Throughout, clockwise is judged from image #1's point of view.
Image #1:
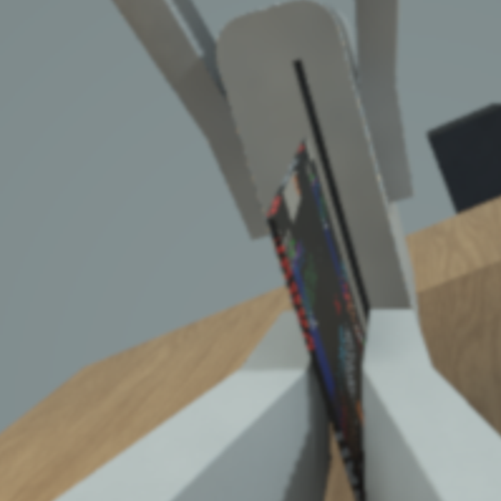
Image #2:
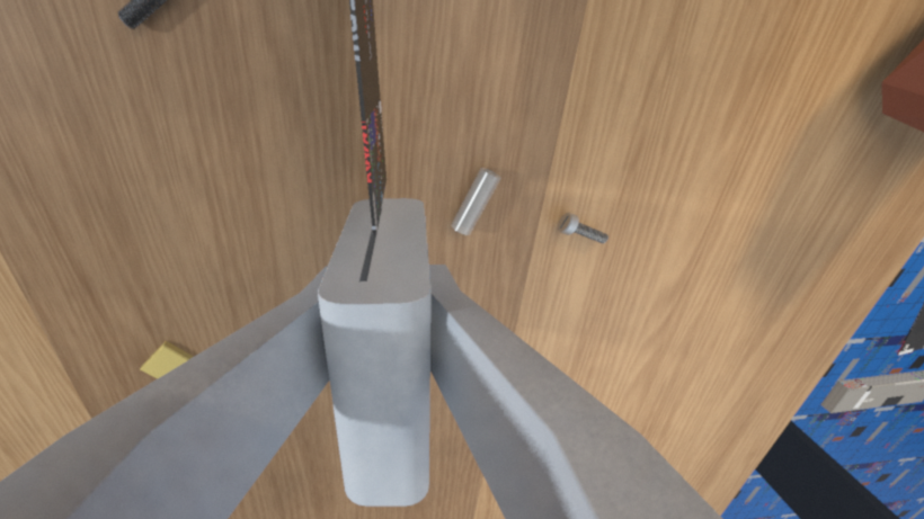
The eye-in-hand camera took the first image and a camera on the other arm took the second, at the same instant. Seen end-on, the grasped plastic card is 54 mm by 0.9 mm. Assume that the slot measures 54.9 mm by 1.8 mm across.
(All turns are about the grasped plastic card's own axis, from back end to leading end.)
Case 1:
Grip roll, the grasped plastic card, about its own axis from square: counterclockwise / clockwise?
Counterclockwise

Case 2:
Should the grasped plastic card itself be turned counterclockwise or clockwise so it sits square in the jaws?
Clockwise
